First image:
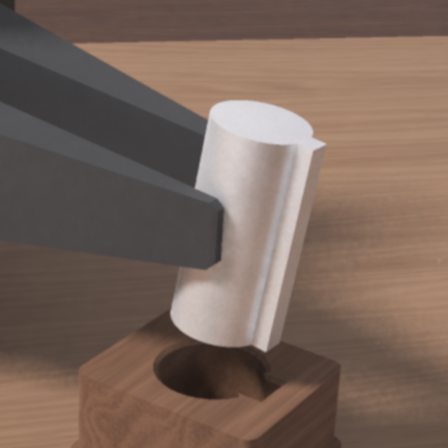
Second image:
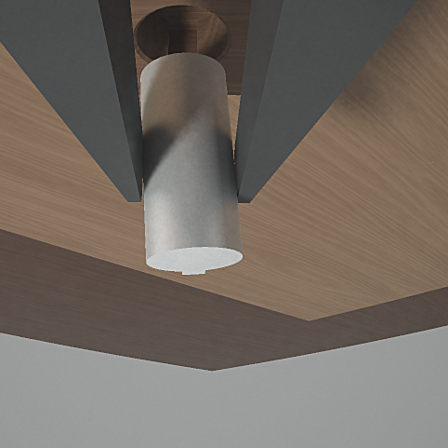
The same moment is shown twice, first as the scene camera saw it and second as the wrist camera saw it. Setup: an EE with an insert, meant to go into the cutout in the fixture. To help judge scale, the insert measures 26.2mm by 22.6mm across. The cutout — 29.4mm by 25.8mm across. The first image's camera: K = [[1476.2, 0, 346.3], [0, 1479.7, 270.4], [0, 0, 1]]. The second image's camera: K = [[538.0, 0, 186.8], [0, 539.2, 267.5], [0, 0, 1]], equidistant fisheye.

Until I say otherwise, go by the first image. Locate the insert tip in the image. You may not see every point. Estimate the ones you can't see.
[219, 320]

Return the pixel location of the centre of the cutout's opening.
[212, 367]

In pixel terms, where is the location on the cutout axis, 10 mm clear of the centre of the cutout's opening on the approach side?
[214, 330]

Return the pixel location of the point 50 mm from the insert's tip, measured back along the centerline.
[261, 122]

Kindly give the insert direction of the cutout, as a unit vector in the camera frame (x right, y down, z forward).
[-0.09, 0.89, 0.46]

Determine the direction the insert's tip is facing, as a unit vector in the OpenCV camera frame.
[-0.22, 0.87, 0.45]

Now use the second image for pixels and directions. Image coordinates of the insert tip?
[182, 77]

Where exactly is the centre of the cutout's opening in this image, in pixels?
[182, 40]

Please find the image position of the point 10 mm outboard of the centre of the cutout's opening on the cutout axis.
[181, 67]

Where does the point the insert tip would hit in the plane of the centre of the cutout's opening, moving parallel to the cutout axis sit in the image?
[183, 43]

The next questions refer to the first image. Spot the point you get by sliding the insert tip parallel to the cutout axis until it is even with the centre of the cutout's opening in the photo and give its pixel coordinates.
[216, 368]

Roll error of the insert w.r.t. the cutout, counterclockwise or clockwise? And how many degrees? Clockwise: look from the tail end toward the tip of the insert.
0 deg

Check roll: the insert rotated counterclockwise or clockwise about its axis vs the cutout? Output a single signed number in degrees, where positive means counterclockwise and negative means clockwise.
0

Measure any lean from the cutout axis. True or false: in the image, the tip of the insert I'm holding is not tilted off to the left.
False

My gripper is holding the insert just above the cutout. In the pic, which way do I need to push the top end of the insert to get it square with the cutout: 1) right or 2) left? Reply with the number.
2
